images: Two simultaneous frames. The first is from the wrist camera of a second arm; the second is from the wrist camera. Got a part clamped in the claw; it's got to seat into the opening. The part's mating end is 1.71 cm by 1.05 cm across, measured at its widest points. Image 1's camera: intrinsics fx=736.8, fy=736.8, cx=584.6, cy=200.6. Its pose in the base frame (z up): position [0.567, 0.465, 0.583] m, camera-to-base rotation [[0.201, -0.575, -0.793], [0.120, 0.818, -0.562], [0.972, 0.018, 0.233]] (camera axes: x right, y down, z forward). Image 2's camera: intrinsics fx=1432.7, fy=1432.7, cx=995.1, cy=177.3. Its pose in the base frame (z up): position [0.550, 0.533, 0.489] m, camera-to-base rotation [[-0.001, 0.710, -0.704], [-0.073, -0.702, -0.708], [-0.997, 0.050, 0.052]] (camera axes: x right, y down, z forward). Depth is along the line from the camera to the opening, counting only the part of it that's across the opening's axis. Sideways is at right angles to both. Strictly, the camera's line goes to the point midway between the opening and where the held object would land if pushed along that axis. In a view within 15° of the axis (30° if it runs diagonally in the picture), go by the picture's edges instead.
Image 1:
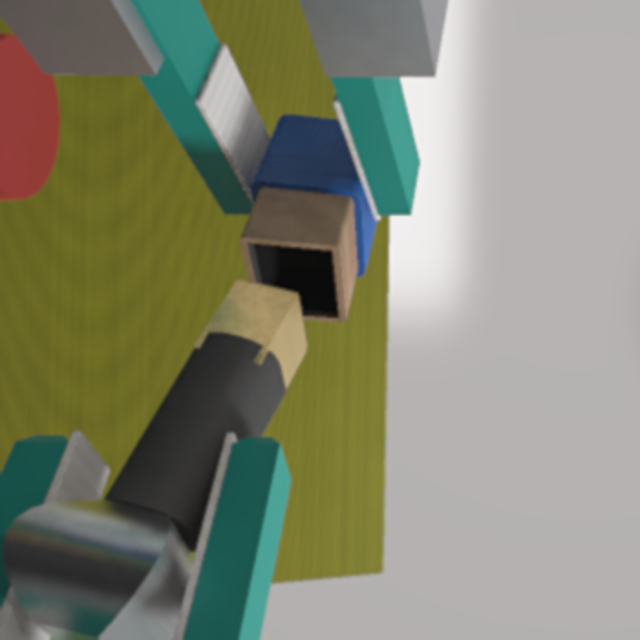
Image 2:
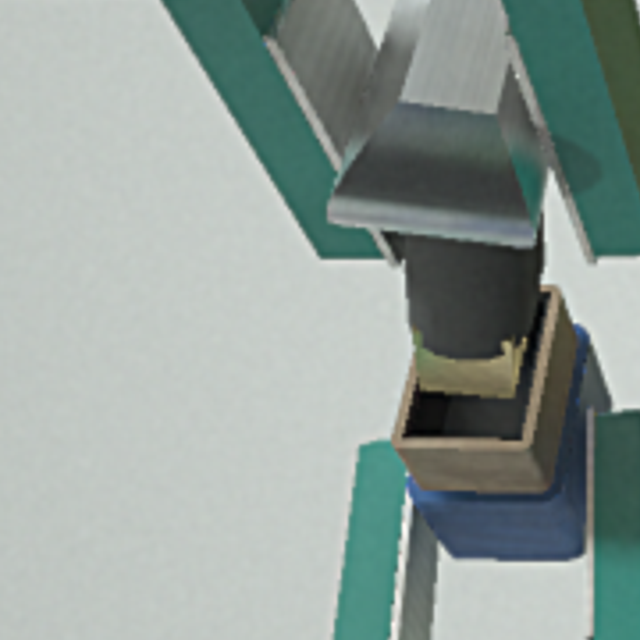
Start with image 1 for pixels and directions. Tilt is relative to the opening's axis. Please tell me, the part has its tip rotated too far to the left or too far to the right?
Too far to the right.

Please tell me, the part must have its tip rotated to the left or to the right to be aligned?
To the left.
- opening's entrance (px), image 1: (296, 282)
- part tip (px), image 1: (275, 313)
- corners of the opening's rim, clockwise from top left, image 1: (251, 245), (328, 252), (335, 316), (266, 310)
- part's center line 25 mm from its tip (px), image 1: (199, 444)
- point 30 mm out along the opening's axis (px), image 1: (248, 437)
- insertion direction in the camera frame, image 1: [-0.03, -0.72, 0.69]
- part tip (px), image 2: (481, 334)
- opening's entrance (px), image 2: (479, 363)
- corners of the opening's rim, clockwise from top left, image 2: (443, 295), (545, 297), (517, 434), (408, 433)
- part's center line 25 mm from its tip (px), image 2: (474, 217)
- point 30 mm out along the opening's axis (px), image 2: (412, 225)
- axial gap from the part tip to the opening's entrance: 7 mm
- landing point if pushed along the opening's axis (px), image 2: (494, 362)
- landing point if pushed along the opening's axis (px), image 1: (285, 282)
